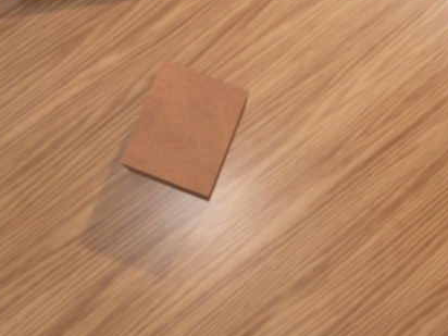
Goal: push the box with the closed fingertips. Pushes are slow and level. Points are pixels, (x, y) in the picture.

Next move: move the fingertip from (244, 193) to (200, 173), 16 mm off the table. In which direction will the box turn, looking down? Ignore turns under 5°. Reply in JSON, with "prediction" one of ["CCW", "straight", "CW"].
{"prediction": "CW"}
